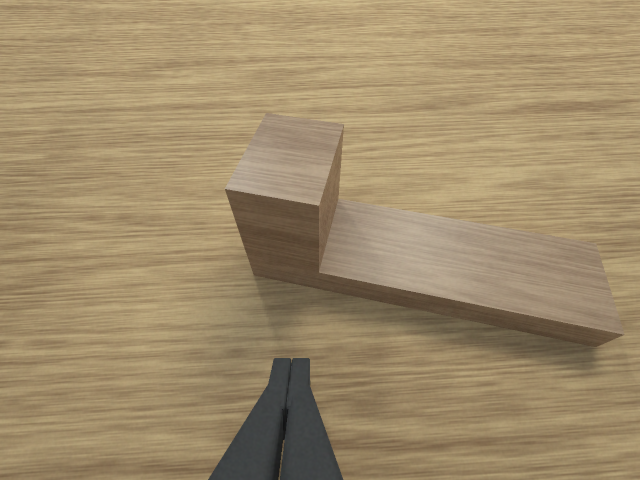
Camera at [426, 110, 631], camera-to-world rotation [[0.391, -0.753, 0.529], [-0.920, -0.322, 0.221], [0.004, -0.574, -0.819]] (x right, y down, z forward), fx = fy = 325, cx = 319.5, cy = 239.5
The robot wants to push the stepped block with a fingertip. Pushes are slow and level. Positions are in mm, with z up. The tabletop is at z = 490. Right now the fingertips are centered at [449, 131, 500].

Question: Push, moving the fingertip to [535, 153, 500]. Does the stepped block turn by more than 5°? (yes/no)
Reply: yes

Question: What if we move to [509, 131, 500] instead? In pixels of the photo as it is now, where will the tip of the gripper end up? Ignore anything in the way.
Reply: [346, 251]

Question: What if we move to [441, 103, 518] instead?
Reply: [359, 421]

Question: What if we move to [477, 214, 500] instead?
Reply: [163, 245]
